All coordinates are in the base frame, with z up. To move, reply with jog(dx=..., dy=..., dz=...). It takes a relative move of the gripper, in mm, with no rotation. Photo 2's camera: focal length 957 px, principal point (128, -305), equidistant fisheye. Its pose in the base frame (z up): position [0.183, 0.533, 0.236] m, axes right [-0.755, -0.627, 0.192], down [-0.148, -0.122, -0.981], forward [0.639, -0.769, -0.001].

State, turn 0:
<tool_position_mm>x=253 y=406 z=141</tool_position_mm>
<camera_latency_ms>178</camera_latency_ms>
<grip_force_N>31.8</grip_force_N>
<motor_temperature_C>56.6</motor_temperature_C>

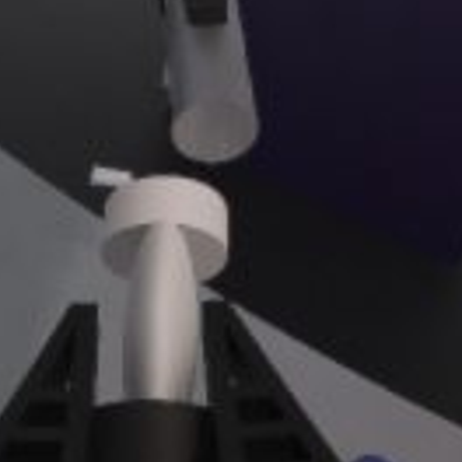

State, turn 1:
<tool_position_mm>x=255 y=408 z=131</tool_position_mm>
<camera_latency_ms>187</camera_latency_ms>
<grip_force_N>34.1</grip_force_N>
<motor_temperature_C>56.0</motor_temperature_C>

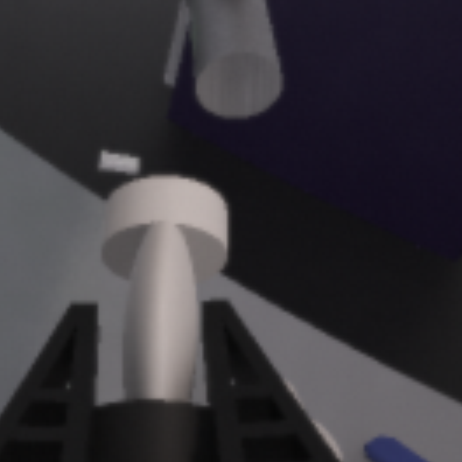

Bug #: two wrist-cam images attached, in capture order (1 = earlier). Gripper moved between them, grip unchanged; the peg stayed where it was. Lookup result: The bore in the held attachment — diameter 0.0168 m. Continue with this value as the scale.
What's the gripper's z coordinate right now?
131 mm
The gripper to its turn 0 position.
jog(dx=-2, dy=-2, dz=10)
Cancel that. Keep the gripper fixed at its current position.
jog(dx=0, dy=0, dz=0)
